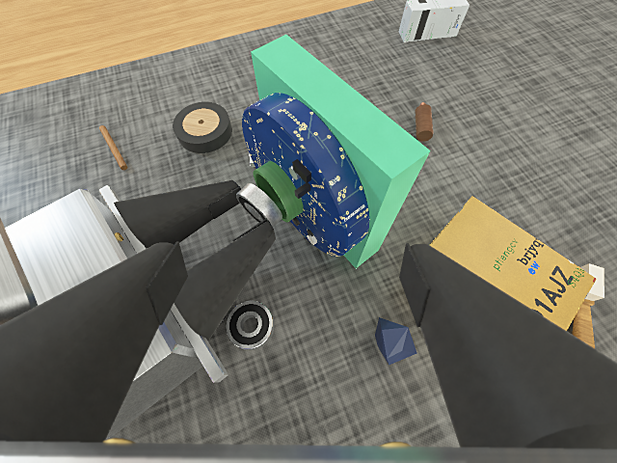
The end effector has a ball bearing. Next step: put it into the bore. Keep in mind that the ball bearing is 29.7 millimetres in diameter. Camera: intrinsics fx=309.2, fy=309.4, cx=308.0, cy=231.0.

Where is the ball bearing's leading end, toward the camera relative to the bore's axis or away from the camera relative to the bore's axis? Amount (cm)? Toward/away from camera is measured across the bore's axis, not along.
Hard to tell from this view: probably between 0.30 cm away and 1.40 cm away. I'd look again from closer, or from another side.
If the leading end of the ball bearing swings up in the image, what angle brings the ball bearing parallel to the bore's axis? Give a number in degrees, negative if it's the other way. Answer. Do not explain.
-11
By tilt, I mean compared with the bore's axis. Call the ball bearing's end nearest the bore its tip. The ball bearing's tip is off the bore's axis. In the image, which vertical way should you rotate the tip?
Down
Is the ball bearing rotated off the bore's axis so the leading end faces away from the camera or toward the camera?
away
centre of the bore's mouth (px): (270, 197)
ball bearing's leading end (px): (264, 201)
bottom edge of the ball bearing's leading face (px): (281, 219)
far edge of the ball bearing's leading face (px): (259, 205)
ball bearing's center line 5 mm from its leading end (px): (258, 207)
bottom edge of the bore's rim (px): (285, 218)
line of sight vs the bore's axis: 77°
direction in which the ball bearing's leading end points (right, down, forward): [0.65, -0.71, 0.28]
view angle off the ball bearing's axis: 75°
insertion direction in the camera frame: [0.78, -0.56, 0.27]
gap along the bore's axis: 0.36 cm
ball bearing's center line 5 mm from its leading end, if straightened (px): (257, 206)
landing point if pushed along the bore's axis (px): (269, 198)
